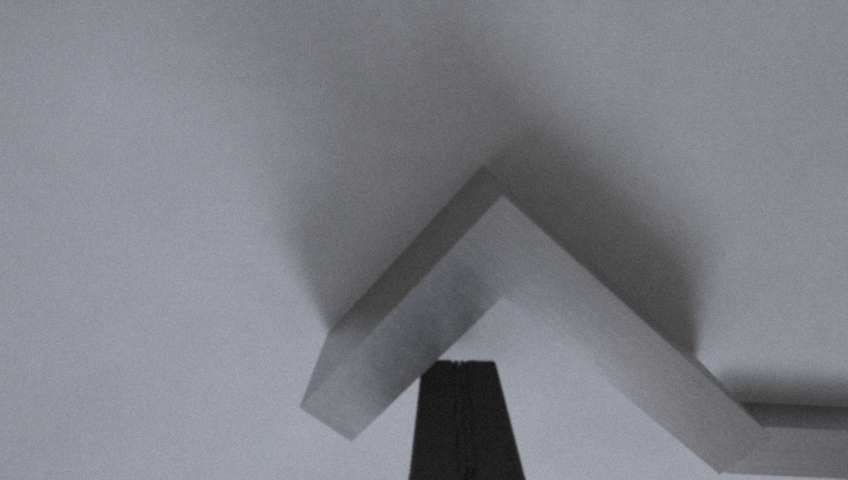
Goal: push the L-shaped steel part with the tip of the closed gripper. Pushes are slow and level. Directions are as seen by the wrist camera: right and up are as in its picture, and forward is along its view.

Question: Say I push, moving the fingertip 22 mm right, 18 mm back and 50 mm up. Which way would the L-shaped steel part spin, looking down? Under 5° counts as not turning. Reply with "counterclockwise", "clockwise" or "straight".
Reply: clockwise

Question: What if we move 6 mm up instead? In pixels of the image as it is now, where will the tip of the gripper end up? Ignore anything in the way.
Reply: (456, 365)

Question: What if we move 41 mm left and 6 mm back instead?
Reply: (290, 395)

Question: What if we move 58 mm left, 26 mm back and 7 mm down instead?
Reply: (178, 461)

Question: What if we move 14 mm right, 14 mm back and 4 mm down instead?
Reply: (521, 424)

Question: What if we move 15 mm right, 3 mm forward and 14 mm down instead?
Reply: (512, 438)
